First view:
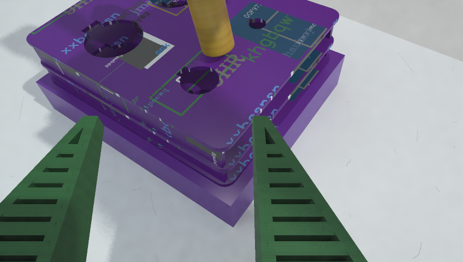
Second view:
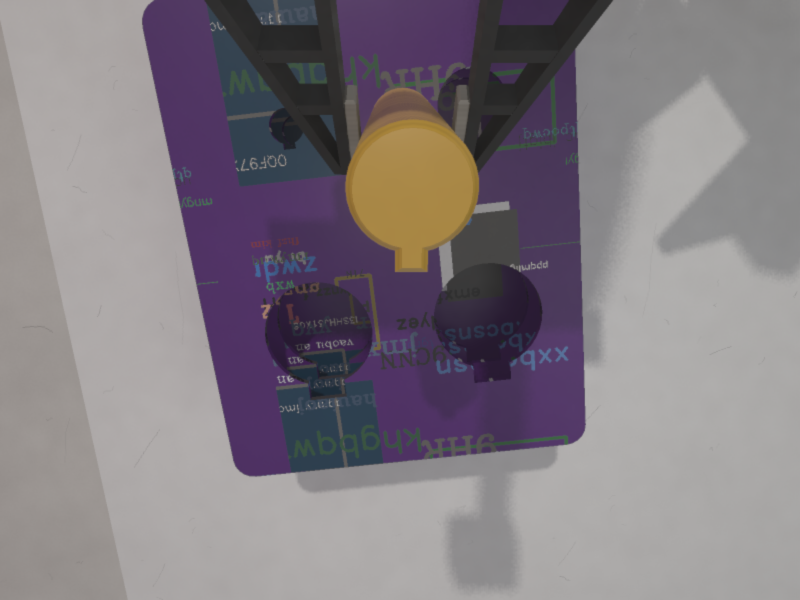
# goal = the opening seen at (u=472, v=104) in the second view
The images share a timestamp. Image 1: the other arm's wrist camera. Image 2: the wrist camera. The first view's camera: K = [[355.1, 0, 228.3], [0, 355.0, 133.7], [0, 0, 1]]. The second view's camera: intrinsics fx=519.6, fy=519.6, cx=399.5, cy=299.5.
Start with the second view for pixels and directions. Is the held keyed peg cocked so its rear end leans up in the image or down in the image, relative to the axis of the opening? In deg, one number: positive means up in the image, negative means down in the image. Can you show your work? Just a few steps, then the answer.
Tip at (402, 121)
50 mm back along its center line: (406, 147)
If it were straight, that would be at (404, 97)
The difference has a component of 49.0 px down in the image
At about 5.18 px/mm, that's 49.0 / 5.18 = 9.5 mm
Its rear end leans asin(9.5 / 50) = 11° that way, so its tip points up in the image
Final answer: -11
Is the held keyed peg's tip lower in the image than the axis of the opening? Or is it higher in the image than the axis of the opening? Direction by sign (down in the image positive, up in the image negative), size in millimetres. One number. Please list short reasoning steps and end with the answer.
Tip at (402, 121), opening at (472, 104)
Gap along the axis ≈ 4.7 mm
Pushed straight in, it lands at (402, 123)
Its miss has a component of 18.7 px down in the image
Scale that way ≈ 3.51 px/mm
Offset = 18.7 / 3.51 = 5.3 mm
Final answer: 5.3
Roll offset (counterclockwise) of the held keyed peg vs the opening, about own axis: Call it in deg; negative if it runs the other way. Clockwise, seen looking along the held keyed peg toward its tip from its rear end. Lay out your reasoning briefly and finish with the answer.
Across its tip, its midline runs from (374, 121) to (430, 121)
Matched to the opening, that would run from (374, 124) to (430, 118)
So it's rolled about 6° clockwise
Final answer: -6
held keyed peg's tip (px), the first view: (218, 48)
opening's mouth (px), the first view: (199, 79)
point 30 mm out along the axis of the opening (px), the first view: (191, 33)
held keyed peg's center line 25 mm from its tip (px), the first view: (207, 6)
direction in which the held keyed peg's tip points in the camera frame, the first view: [0.20, 0.68, 0.71]
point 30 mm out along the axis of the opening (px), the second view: (489, 88)
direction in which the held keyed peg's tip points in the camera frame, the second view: [-0.01, -0.42, 0.91]
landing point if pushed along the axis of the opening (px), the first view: (219, 54)
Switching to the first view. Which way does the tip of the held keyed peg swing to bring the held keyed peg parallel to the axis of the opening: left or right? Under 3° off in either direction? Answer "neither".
left
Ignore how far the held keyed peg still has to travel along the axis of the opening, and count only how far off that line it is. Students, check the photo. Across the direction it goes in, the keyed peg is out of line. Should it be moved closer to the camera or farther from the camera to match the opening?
Closer
